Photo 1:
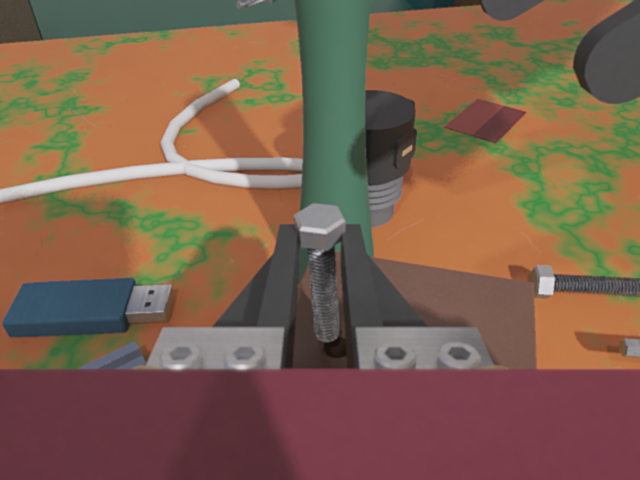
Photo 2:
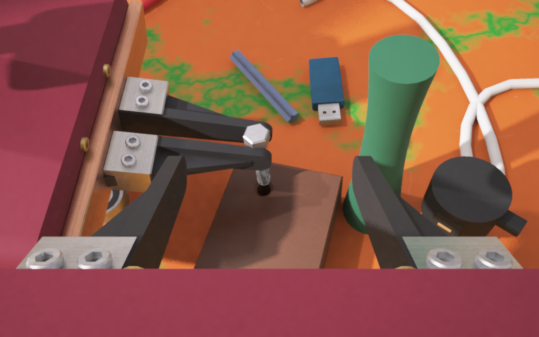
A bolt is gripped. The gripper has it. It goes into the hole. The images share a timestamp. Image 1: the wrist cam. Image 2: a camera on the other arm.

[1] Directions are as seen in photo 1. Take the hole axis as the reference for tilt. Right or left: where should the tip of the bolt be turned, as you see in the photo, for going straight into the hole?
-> left
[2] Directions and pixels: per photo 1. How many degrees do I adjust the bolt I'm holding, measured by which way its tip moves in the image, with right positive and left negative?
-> -2°
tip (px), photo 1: (327, 333)
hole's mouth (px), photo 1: (336, 343)
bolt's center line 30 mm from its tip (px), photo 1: (320, 234)
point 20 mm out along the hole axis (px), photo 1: (336, 284)
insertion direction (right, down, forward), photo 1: [0.02, 0.77, 0.64]
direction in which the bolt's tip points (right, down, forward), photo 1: [0.05, 0.78, 0.62]
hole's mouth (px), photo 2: (263, 188)
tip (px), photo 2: (264, 180)
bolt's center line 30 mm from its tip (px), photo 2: (257, 140)
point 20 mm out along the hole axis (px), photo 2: (258, 165)
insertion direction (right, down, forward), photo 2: [0.10, 0.53, 0.84]
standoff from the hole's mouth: 3 mm
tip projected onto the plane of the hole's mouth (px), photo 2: (264, 183)
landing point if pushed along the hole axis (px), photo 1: (327, 342)
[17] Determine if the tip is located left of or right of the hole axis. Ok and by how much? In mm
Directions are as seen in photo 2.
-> right, 1 mm
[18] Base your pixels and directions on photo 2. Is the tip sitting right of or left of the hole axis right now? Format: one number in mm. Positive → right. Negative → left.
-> 1
